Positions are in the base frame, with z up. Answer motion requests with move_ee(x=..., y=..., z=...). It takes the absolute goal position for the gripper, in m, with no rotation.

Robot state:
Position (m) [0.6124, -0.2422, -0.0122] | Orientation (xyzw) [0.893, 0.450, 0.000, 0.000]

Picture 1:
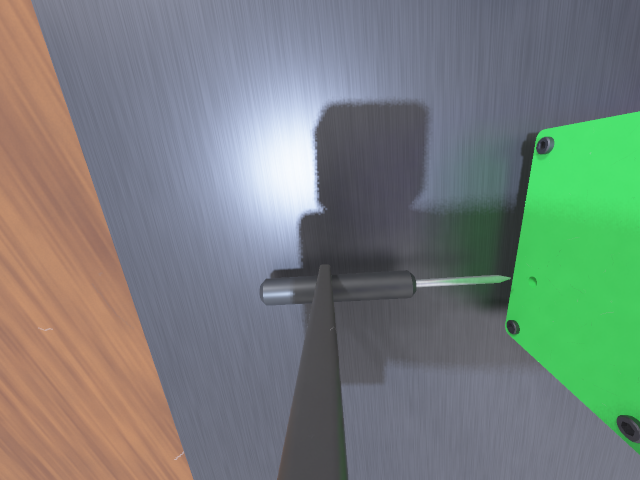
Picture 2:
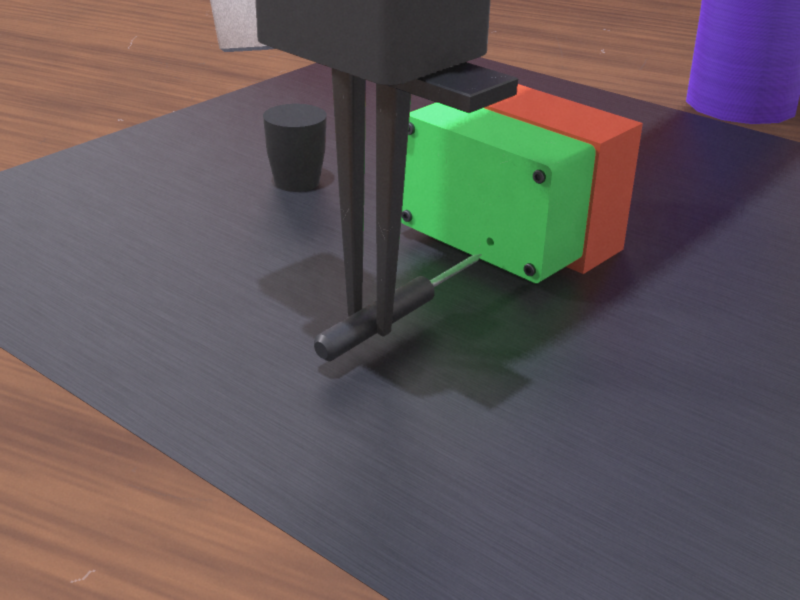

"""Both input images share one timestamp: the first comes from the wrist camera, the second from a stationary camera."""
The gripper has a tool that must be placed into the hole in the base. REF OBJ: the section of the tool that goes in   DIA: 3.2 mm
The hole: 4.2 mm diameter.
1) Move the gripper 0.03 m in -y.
move_ee(x=0.6124, y=-0.2722, z=-0.0122)
